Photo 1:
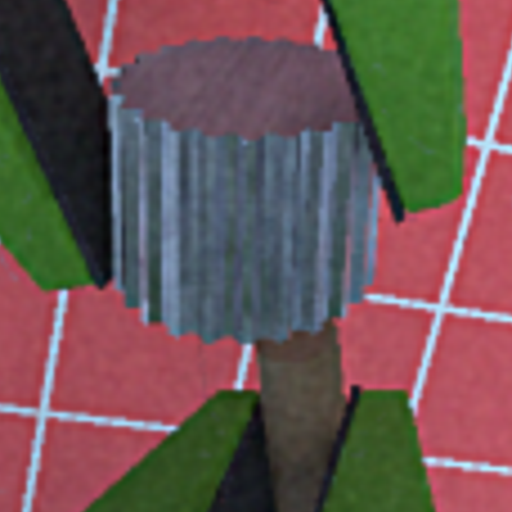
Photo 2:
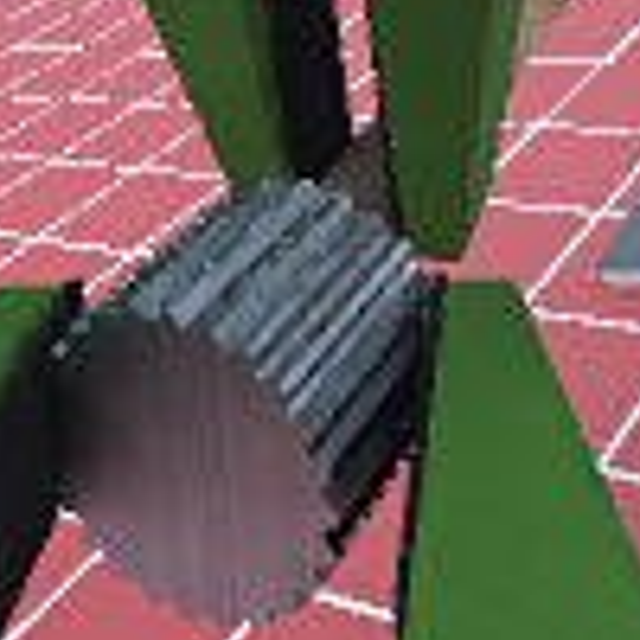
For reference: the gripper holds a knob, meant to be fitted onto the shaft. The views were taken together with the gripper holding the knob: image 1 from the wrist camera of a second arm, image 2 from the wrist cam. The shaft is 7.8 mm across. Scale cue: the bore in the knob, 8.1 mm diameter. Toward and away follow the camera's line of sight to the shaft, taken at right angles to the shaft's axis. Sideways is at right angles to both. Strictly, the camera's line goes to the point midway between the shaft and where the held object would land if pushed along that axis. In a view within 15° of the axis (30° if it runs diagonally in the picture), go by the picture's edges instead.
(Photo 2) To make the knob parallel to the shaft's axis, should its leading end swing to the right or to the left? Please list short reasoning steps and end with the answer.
Leading end at [314, 318]
10 mm back along its center line: [242, 399]
If it were straight, that would be at [259, 401]
The difference has a component of 15.8 px to the left
At about 15.0 px/mm, that's 15.8 / 15.0 = 1.1 mm
Its tail end leans asin(1.1 / 10) = 6° that way, so its leading end points to the right
Final answer: left

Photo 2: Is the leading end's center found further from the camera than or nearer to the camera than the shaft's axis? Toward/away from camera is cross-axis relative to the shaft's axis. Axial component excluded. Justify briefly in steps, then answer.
Photo 2: leading end at [314, 318], shaft at [315, 271]
Photo 1: leading end at [247, 266], shaft at [296, 336]
Let g be the gap along the axis, d the offset away from photo 2's camera, and s the offset to the right in photo 2
s ≈ 2.0 mm
In photo 2 it looks 2.7 mm out along the axis: 0.61 g + 0.79 d - 0.01 s = 2.7
In photo 1 it looks -3.6 mm across the axis (right is positive): 0.75 d - 0.66 s = -3.6
Solving: g = 8.4 mm, d = -3.0 mm
Final answer: nearer

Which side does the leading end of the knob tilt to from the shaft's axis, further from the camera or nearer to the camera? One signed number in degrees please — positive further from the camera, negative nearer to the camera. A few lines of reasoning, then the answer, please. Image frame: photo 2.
Leading end at [314, 318]
10 mm back along its center line: [242, 399]
If it were straight, that would be at [259, 401]
The difference has a component of 9.4 px further from the camera
At about 11.9 px/mm, that's 9.4 / 11.9 = 0.8 mm
Its tail end leans asin(0.8 / 10) = 5° that way, so its leading end points nearer to the camera
Final answer: -5

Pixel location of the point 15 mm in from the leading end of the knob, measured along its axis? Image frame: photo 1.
[251, 109]

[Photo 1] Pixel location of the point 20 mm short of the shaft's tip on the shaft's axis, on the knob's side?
[275, 138]

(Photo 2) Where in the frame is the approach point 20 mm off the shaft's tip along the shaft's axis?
[205, 428]

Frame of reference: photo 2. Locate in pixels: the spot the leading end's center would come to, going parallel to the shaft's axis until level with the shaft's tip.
[353, 259]

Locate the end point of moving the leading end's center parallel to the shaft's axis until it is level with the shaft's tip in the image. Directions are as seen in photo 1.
[257, 346]

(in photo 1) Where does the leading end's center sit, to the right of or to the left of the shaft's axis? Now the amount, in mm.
left, 3.6 mm
